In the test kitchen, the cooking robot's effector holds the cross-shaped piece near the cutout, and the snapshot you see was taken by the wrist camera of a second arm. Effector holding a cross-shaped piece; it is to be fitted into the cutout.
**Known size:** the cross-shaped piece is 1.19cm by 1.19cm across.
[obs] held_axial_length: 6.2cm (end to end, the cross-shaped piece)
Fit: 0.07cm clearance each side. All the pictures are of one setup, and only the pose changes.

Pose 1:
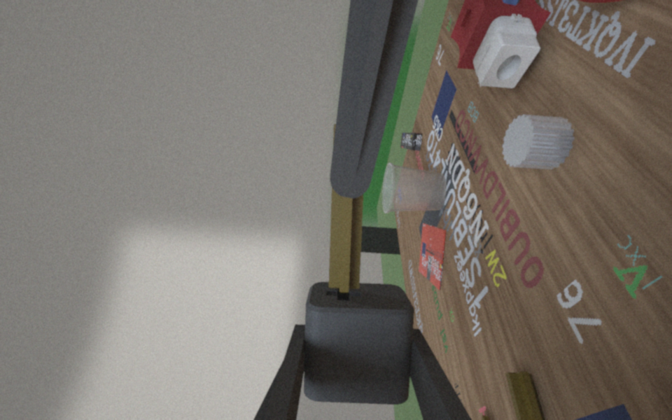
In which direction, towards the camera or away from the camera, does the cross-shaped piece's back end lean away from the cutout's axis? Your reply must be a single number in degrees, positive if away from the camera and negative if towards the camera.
0
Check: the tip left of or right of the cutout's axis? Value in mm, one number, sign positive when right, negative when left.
0.0
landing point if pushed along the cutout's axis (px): [343, 293]

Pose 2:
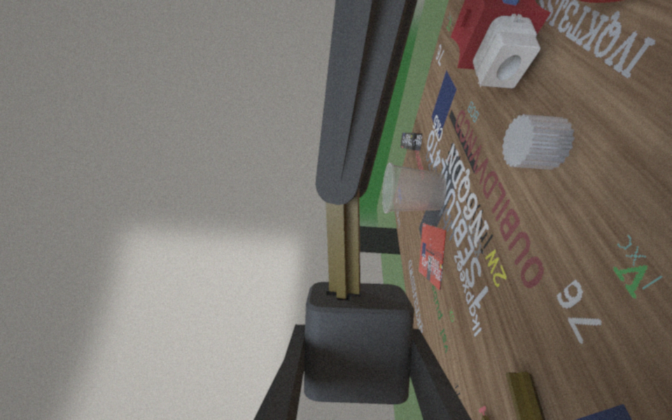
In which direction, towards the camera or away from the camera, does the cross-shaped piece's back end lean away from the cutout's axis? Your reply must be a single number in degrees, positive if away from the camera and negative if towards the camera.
-7
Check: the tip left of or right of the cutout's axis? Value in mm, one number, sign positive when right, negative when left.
0.5
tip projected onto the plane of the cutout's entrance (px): [344, 293]
